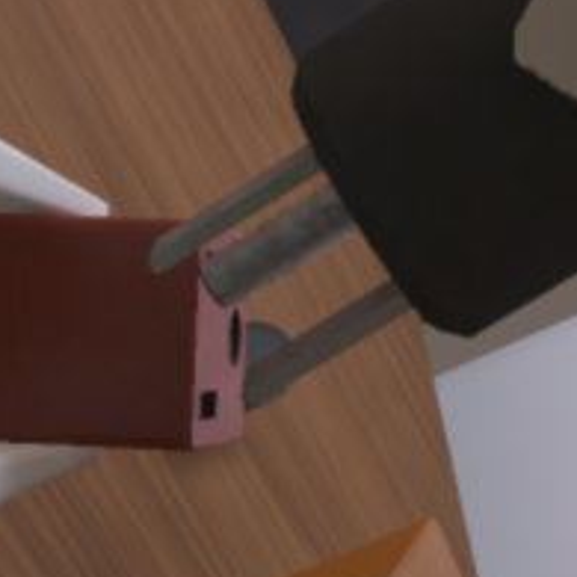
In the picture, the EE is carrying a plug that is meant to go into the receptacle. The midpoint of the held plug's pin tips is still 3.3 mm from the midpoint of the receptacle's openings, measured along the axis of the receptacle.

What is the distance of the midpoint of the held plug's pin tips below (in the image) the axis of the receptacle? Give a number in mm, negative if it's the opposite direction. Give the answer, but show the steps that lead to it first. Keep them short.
Tip at [205, 307], receptacle at [222, 336]
Gap along the axis ≈ 3.3 mm
Pushed straight in, it lands at [165, 305]
Its miss has a component of 28.8 px toward the top of the picture
Scale that way ≈ 11.36 px/mm
Offset = 28.8 / 11.36 = 2.5 mm
Answer: -2.5
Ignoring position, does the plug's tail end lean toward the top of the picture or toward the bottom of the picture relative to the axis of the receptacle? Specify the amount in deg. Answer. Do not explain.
Up, 33 degrees
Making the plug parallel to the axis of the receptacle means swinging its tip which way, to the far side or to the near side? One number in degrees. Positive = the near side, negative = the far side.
3
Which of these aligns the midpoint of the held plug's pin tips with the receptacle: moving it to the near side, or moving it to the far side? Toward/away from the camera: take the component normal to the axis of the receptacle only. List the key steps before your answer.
Tip at [205, 307], receptacle at [222, 336]
Gap along the axis ≈ 3.3 mm
Pushed straight in, it lands at [165, 305]
Its miss has a component of 58.2 px to the near side
Scale that way ≈ 2.52 px/mm
Offset = 58.2 / 2.52 = 23.1 mm
Answer: Far side
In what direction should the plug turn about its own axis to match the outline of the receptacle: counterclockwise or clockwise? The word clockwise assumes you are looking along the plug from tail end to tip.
Clockwise
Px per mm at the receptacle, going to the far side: 2.2
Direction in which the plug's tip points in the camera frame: [-0.84, 0.52, 0.15]
